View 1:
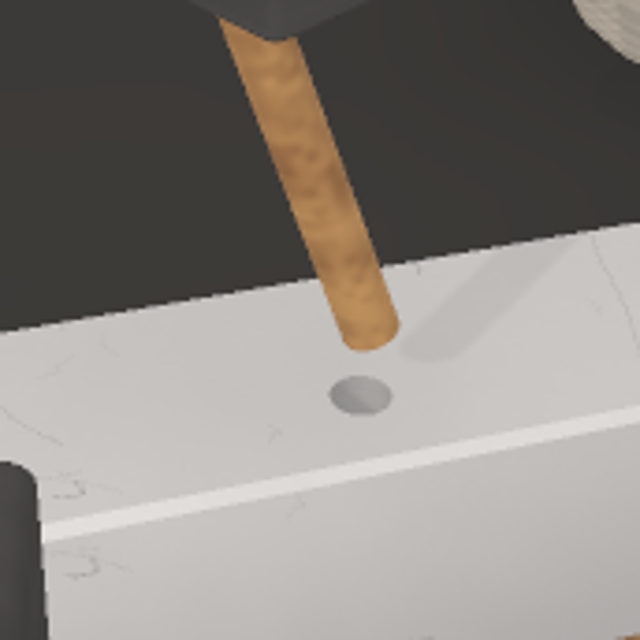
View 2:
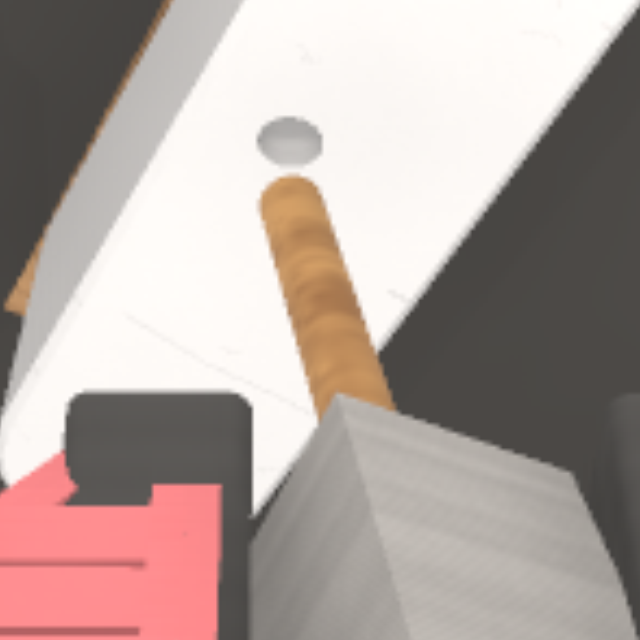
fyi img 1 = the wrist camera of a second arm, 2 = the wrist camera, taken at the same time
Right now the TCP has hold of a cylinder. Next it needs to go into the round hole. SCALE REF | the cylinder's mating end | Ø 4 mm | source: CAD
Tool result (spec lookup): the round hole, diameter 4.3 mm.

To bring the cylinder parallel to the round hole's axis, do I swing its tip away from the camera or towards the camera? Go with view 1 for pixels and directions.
Towards
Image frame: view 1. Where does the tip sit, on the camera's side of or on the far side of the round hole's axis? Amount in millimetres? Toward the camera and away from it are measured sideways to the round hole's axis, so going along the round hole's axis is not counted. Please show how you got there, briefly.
View 1: tip at [371, 330], round hole at [361, 395]
View 2: tip at [290, 204], round hole at [290, 142]
Let g be the gap along the axis, d the offset away from view 1's camera, and s the offset to the right in view 1
s ≈ 0.4 mm
In view 1 it looks 4.4 mm out along the axis: 0.77 g + 0.64 d = 4.4
In view 2 it looks 0.5 mm across the axis (right is positive): 0.74 d - 0.68 s = 0.5
Solving: g = 4.8 mm, d = 1.0 mm
Final answer: Far side, 1.0 mm
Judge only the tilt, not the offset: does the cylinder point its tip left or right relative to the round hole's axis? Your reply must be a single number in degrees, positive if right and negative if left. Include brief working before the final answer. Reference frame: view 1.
Tip at [371, 330]
20 mm back along its center line: [282, 93]
If it were straight, that would be at [387, 77]
The difference has a component of 103.9 px left
At about 16.12 px/mm, that's 103.9 / 16.12 = 6.4 mm
Its back end leans asin(6.4 / 20) = 19° that way, so its tip points right
Final answer: 19
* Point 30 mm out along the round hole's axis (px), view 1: [384, 12]
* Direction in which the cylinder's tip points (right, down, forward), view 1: [0.28, 0.75, 0.60]
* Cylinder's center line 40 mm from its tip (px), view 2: [413, 596]
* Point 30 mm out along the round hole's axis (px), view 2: [250, 501]
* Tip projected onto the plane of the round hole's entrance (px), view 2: [296, 154]
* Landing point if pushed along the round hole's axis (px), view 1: [367, 386]
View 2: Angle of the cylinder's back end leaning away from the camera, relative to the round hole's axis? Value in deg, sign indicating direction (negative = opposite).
-16
